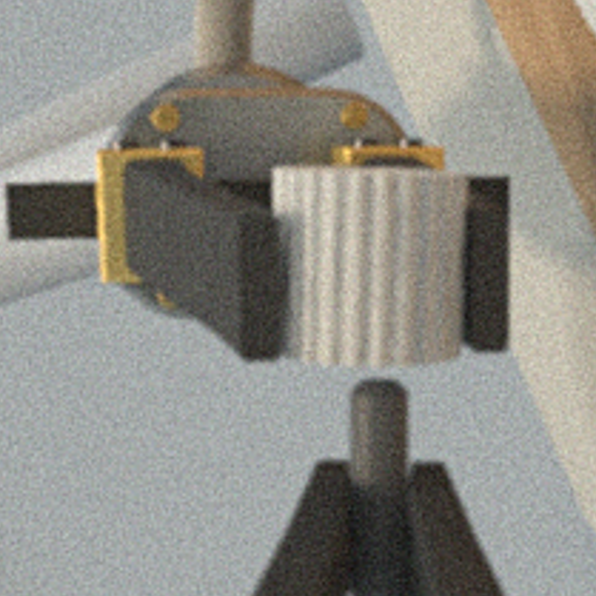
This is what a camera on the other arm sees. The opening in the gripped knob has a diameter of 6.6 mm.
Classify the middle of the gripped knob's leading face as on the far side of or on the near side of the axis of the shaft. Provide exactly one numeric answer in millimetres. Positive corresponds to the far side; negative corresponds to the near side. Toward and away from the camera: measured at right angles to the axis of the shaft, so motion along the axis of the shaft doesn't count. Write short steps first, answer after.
Leading end at [366, 351], shaft at [378, 381]
Gap along the axis ≈ 3.2 mm
Pushed straight on, it lands at [366, 382]
Its miss has a component of 0.4 px to the near side
Scale that way ≈ 1.8 px/mm
Offset = 0.4 / 1.8 = 0.2 mm
Final answer: -0.2
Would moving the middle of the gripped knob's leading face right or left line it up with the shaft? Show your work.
Leading end at [366, 351], shaft at [378, 381]
Gap along the axis ≈ 3.2 mm
Pushed straight on, it lands at [366, 382]
Its miss has a component of 12.0 px left
Scale that way ≈ 9.55 px/mm
Offset = 12.0 / 9.55 = 1.3 mm
Final answer: right
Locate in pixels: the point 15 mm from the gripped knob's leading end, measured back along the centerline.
[370, 206]
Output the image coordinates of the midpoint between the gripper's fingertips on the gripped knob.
[377, 285]
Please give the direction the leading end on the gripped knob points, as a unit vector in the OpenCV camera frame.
[-0.03, 0.99, 0.17]
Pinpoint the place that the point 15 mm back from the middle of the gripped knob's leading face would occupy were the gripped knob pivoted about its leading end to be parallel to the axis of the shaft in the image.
[365, 206]
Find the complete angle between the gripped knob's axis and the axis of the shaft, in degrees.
2°
